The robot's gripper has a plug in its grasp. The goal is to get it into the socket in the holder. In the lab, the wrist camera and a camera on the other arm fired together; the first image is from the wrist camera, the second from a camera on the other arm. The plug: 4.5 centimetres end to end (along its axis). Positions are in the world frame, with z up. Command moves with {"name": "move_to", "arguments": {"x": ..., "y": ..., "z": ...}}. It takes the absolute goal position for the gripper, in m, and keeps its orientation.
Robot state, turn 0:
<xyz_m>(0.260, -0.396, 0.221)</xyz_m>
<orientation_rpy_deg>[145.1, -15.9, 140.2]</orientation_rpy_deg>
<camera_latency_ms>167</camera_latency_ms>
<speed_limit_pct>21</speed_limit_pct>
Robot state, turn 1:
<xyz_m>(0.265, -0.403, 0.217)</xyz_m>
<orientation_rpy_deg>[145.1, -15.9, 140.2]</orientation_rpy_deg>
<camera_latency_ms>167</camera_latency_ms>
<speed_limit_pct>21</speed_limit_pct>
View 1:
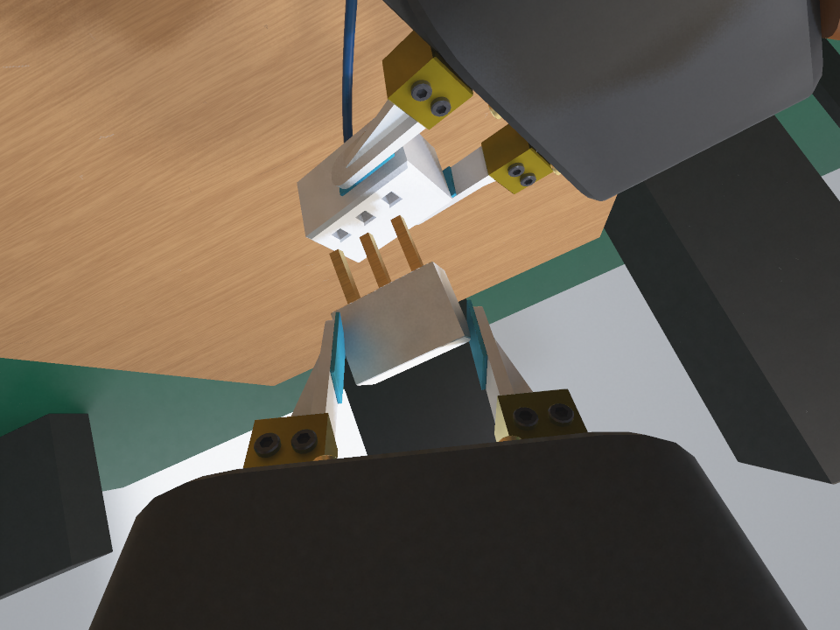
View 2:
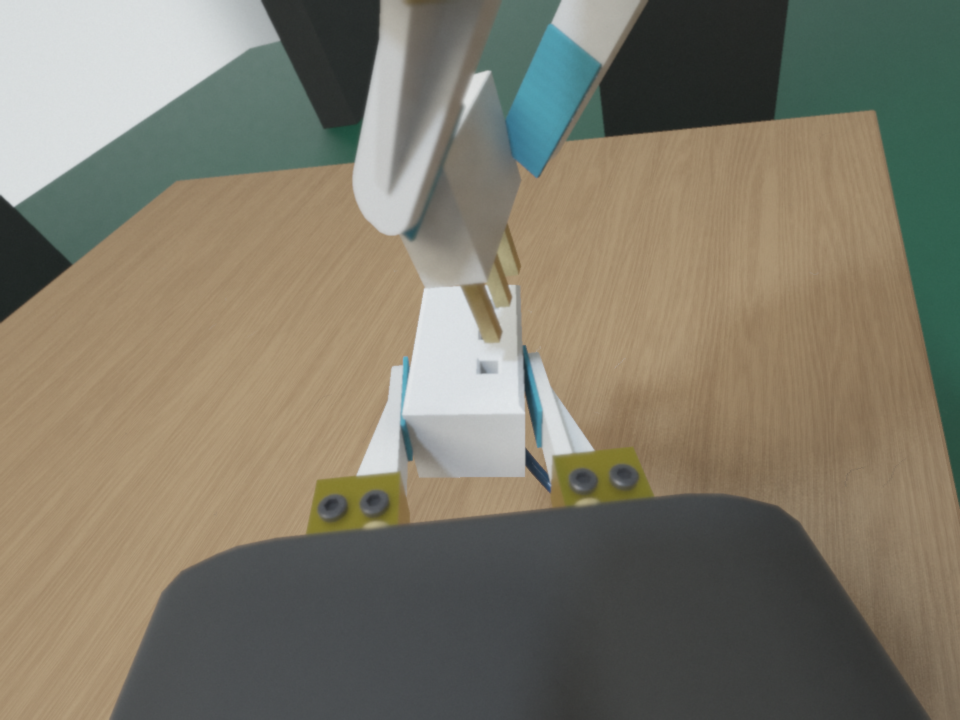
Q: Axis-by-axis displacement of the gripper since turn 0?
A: (0.005, -0.007, -0.004)
